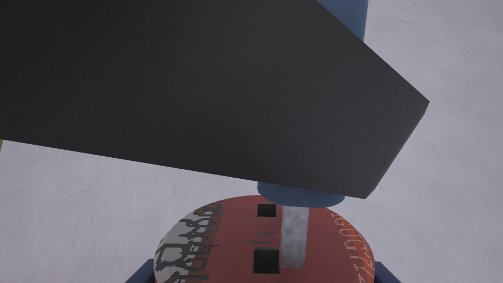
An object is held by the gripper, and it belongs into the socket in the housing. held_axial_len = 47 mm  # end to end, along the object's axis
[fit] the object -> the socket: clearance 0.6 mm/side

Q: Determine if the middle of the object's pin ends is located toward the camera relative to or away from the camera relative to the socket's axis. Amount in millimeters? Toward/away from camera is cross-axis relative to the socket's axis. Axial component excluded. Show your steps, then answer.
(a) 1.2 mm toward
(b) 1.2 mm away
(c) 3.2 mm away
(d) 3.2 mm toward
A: Tip at (288, 228), socket at (266, 231)
Gap along the axis ≈ 2.8 mm
Pushed straight in, it lands at (287, 239)
Its miss has a component of 7.6 px toward the camera
Scale that way ≈ 2.36 px/mm
Offset = 7.6 / 2.36 = 3.2 mm
Answer: d
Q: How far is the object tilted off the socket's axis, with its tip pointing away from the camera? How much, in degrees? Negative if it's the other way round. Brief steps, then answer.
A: Tip at (288, 228)
10 mm back along its center line: (291, 187)
If it were straight, that would be at (289, 187)
The difference has a component of 0.1 px away from the camera
At about 1.8 px/mm, that's 0.1 / 1.8 = 0.1 mm
Its tail end leans asin(0.1 / 10) = 1° that way, so its tip points toward the camera
Answer: -1
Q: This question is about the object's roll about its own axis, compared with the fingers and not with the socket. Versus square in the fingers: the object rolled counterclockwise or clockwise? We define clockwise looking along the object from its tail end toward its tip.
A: clockwise
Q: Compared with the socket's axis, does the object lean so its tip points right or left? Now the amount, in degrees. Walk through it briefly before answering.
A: Tip at (288, 228)
10 mm back along its center line: (291, 187)
If it were straight, that would be at (289, 187)
The difference has a component of 1.9 px right
At about 4.66 px/mm, that's 1.9 / 4.66 = 0.4 mm
Its tail end leans asin(0.4 / 10) = 2° that way, so its tip points left
Answer: left, 2°
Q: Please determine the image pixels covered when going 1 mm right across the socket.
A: 4.2
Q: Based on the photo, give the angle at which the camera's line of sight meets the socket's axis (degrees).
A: 59°
